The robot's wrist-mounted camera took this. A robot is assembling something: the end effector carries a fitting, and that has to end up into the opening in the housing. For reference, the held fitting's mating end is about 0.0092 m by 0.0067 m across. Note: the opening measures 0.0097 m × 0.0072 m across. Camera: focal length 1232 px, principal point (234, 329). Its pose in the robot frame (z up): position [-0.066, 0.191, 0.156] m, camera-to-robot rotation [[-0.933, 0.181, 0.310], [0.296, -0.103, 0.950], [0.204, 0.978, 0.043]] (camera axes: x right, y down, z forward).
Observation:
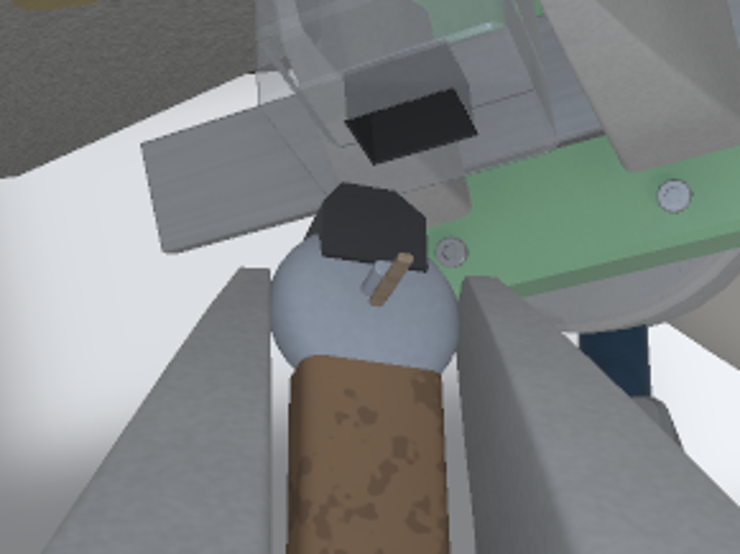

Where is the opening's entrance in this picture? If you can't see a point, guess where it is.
(411, 128)

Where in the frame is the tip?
(362, 197)

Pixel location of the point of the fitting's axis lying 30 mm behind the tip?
(367, 515)

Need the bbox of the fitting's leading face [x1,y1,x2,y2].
[330, 181, 395, 212]

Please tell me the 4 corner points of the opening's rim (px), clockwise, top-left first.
(346, 121), (451, 89), (475, 134), (375, 163)

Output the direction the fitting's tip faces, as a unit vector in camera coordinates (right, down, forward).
[0.04, -0.88, 0.48]

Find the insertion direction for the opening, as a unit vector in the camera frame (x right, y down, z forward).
[-0.01, -0.88, 0.47]

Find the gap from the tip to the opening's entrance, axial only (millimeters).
5.9 mm

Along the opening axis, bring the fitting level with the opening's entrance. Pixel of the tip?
(358, 144)

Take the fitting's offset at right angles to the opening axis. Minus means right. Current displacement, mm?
4.9 mm

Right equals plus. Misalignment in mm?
-4.9 mm

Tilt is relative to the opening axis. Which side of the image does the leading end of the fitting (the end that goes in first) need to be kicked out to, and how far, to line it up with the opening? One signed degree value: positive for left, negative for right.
3°

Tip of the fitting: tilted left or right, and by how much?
Right by 3°

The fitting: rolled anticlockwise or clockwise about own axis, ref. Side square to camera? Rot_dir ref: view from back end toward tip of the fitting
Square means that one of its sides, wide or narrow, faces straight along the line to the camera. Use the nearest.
clockwise

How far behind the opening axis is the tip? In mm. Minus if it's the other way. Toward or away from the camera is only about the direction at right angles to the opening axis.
1.5

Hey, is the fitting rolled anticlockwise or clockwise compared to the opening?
clockwise

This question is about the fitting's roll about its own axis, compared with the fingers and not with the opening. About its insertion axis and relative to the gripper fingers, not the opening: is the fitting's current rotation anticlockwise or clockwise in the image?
clockwise

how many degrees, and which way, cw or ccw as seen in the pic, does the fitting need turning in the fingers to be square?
12° ccw

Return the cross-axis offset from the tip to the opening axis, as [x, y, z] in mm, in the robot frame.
[-5.1, -0.4, -0.2]

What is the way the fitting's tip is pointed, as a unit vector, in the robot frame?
[-0.04, 0.56, -0.83]

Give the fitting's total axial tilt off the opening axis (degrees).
3°
